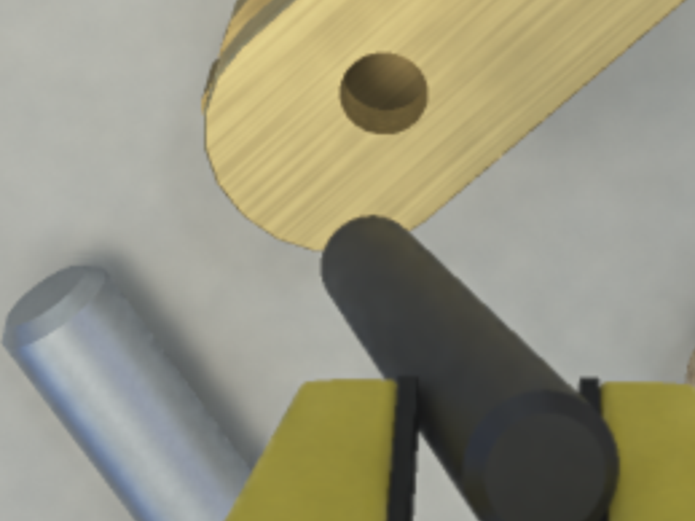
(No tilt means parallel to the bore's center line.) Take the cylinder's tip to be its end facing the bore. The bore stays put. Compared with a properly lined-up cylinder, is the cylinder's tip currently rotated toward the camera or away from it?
The tip is rotated 19° away from the camera.
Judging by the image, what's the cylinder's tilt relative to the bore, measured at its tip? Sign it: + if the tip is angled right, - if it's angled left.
-8°
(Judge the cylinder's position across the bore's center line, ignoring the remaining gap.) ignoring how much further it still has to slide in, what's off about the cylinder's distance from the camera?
it's too close
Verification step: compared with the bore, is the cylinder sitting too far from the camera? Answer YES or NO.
NO
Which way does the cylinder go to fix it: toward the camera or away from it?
Away from the camera, 0.6 mm.
